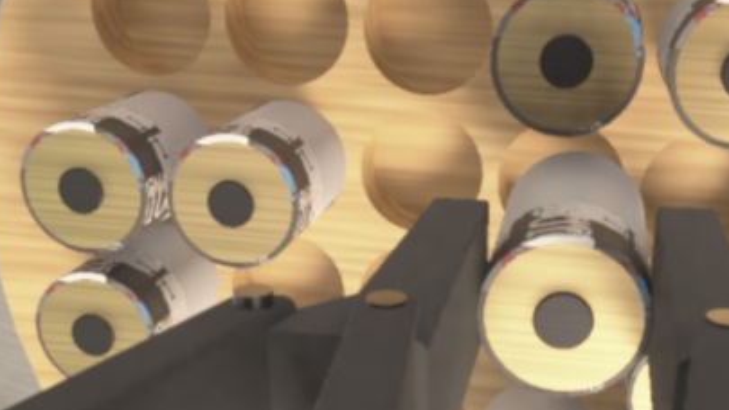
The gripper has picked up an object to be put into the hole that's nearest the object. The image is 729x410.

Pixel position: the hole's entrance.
(560, 184)

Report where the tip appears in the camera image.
(574, 217)

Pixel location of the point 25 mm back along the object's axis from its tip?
(569, 262)

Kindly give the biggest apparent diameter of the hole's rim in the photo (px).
127 px

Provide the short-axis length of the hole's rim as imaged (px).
123 px

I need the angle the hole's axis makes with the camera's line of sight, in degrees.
14°

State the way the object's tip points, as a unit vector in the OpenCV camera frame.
[0.16, -0.40, 0.90]

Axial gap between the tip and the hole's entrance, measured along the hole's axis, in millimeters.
Unclear from nearly end-on: probably 11 to 35 mm. A side view would settle it.

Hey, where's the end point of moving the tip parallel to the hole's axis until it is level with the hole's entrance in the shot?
(578, 188)

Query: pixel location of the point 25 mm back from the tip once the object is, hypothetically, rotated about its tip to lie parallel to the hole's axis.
(569, 256)

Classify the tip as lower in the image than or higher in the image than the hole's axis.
Lower

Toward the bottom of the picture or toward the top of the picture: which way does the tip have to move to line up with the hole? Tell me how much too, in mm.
Up, 0.8 mm

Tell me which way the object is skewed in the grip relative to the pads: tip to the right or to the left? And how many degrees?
0°

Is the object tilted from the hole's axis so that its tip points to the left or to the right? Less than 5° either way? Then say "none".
none

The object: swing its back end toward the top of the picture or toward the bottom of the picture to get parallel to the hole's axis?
Up

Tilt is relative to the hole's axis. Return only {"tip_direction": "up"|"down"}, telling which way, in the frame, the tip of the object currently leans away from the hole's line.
{"tip_direction": "up"}
